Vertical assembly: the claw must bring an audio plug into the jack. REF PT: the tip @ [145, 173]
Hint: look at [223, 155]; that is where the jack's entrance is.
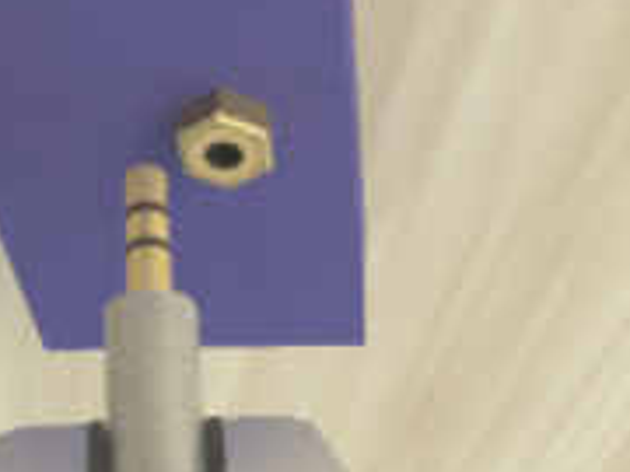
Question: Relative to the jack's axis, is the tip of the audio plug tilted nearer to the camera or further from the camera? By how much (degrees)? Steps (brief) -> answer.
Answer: Tip at [145, 173]
20 mm back along its center line: [153, 380]
If it were straight, that would be at [114, 363]
The difference has a component of 16.0 px further from the camera
At about 7.59 px/mm, that's 16.0 / 7.59 = 2.1 mm
Its tail end leans asin(2.1 / 20) = 6° that way, so its tip points nearer to the camera
Final answer: 6° nearer
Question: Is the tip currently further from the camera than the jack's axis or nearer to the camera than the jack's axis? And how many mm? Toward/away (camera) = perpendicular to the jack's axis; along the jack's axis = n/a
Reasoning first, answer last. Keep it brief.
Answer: Tip at [145, 173], jack at [223, 155]
Gap along the axis ≈ 7.8 mm
Pushed straight in, it lands at [154, 112]
Its miss has a component of 34.1 px nearer to the camera
Scale that way ≈ 8.05 px/mm
Offset = 34.1 / 8.05 = 4.2 mm
Final answer: 4.2 mm nearer
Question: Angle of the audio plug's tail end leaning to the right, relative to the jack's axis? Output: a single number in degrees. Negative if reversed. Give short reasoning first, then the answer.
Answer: Tip at [145, 173]
20 mm back along its center line: [153, 380]
If it were straight, that would be at [114, 363]
The difference has a component of 39.9 px to the right
At about 13.25 px/mm, that's 39.9 / 13.25 = 3.0 mm
Its tail end leans asin(3.0 / 20) = 9° that way, so its tip points to the left
Final answer: 9
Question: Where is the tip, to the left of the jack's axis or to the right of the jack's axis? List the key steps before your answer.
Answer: Tip at [145, 173], jack at [223, 155]
Gap along the axis ≈ 7.8 mm
Pushed straight in, it lands at [154, 112]
Its miss has a component of 74.1 px to the left
Scale that way ≈ 11.02 px/mm
Offset = 74.1 / 11.02 = 6.7 mm
Final answer: left
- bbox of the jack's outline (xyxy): [203, 140, 244, 170]
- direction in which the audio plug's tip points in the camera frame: [-0.05, -0.84, 0.54]
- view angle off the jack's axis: 44°
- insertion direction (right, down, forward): [0.09, -0.77, 0.63]
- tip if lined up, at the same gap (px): [217, 217]
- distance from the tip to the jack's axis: 7.9 mm
